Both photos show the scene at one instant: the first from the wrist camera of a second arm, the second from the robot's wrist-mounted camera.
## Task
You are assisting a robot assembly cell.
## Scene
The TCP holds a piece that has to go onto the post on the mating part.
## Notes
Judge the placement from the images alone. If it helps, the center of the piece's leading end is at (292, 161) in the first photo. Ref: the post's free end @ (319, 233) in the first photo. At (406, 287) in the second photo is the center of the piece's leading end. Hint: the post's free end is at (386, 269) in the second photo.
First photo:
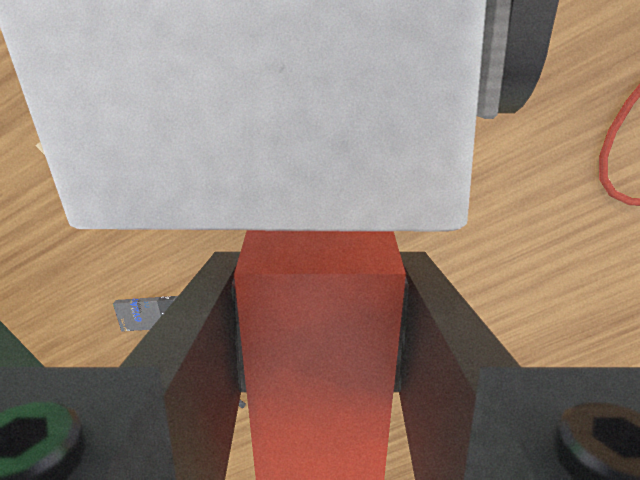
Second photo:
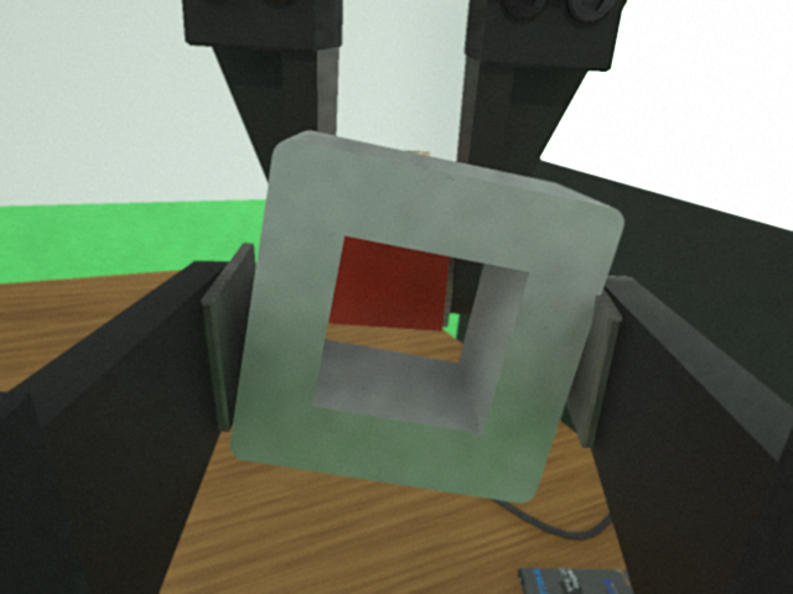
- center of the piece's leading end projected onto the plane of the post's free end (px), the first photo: (294, 233)
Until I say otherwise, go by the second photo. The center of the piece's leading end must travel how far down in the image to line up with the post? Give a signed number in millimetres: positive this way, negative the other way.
0
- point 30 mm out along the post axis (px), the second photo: (375, 337)
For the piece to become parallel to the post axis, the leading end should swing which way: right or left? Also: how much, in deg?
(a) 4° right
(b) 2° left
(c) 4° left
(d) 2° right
a
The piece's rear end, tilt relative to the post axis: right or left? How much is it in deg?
4° right
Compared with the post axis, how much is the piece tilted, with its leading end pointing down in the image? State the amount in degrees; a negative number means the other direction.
-1
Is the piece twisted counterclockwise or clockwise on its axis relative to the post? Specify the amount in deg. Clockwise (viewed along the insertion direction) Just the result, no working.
8° clockwise
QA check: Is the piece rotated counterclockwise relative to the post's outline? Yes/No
No
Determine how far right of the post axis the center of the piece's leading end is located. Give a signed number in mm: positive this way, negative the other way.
+3
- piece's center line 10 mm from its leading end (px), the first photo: (283, 72)
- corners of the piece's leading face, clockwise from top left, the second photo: (298, 127), (567, 185), (498, 421), (258, 380)
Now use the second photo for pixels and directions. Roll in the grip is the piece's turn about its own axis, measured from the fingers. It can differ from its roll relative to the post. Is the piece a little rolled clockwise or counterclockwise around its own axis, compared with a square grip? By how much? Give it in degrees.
10° clockwise
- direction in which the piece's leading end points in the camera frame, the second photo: [-0.04, -0.31, 0.95]
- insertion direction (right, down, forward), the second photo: [0.02, -0.28, 0.96]
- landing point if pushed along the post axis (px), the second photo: (407, 270)
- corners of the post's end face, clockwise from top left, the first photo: (254, 201), (385, 201), (405, 274), (234, 274)
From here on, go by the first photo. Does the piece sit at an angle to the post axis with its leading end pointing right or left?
right
